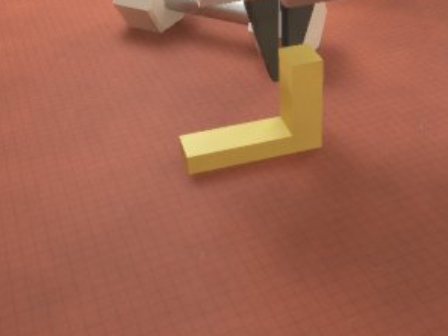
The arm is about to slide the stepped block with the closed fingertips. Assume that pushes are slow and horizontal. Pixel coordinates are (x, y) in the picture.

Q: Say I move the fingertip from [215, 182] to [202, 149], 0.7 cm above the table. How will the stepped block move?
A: It slides, and turns clockwise by about 20° (seen from above).

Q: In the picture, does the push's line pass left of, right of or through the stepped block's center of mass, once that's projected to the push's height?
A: Left of it

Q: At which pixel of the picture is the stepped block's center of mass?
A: [273, 117]

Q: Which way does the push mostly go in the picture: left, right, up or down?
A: up
